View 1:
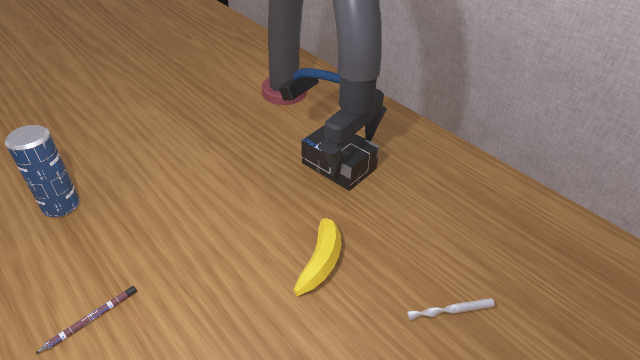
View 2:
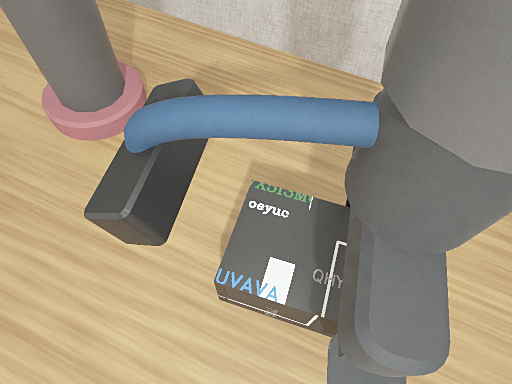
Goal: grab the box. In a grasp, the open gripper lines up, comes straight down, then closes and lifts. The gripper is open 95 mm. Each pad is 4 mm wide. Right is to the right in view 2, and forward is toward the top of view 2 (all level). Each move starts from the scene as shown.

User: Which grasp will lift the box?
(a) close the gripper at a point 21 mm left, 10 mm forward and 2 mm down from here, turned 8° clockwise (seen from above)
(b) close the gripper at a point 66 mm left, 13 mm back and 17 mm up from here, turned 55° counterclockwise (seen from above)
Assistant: (a)

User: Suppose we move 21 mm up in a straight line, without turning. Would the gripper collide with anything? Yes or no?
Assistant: No

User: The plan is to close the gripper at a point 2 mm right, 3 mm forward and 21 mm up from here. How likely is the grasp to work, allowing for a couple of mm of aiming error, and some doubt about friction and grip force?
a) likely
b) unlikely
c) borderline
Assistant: c
